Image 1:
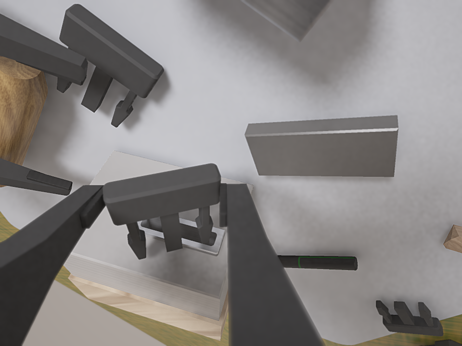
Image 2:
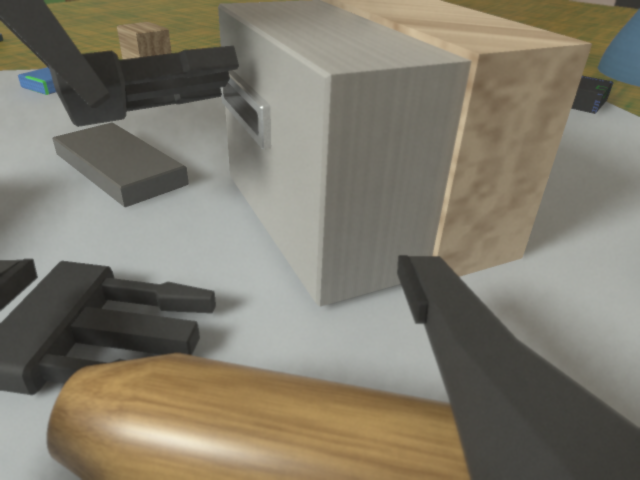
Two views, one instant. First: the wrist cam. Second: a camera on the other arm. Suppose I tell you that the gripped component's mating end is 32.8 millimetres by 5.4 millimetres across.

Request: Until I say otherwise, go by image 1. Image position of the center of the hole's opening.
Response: [178, 229]

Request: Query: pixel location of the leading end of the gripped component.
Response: [173, 245]

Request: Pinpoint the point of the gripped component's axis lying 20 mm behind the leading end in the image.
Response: [169, 218]

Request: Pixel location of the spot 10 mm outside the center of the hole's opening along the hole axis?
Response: [176, 218]

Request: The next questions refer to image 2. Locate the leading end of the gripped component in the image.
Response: [226, 73]

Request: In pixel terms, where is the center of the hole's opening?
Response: [239, 104]

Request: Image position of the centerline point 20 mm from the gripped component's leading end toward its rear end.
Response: [153, 84]

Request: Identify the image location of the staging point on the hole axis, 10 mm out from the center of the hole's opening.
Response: [204, 108]

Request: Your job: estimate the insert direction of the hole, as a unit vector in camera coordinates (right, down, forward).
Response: [0.91, -0.21, 0.37]

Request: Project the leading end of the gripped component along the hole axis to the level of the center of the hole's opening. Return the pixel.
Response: [235, 72]

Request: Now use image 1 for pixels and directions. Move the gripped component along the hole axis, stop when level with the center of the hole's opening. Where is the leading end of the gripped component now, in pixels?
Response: [174, 248]

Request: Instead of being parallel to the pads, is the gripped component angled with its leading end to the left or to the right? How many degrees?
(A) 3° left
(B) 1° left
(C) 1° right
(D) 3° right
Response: A

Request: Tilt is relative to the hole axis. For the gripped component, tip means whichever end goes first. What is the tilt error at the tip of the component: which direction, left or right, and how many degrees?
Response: Left, 2°

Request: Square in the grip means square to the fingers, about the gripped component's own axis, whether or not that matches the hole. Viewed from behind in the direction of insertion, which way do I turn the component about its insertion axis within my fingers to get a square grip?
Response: Clockwise

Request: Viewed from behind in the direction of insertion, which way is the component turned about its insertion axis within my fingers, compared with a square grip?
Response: Anticlockwise

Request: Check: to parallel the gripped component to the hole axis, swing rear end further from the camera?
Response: no

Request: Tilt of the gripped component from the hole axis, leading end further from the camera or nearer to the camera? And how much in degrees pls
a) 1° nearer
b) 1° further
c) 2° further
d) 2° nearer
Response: d

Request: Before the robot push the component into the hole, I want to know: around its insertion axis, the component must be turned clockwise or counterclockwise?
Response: Clockwise

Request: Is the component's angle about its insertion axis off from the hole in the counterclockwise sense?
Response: Yes.

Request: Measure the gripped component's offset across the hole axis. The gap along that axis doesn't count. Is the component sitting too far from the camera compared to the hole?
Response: No

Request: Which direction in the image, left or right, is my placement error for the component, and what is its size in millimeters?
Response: Left, 3 mm
